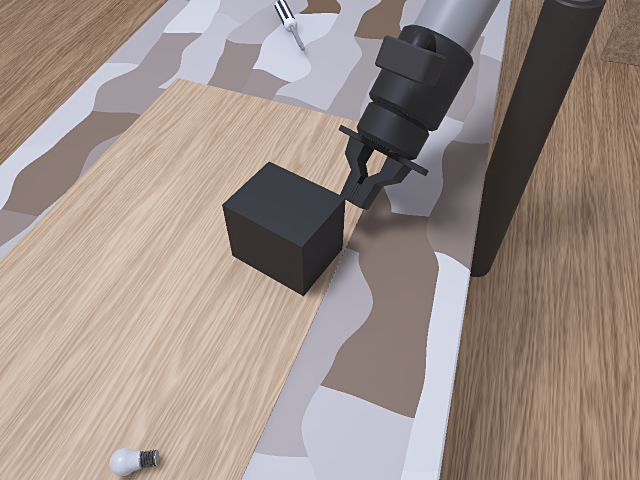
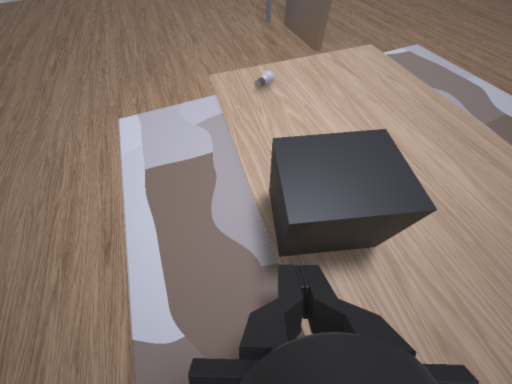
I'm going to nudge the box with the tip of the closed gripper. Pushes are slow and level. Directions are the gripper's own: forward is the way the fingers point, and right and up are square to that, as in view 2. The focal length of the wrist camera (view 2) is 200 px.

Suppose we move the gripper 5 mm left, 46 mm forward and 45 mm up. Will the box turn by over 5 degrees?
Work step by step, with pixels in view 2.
The push goes from (297, 279) to (283, 193).
In view 2, it goes mostly up.
The center of mass is at (328, 197).
The push's line passes left of the center of mass.
Pushing up, left of the center of mass, turns it clockwise.
Answer: Yes.
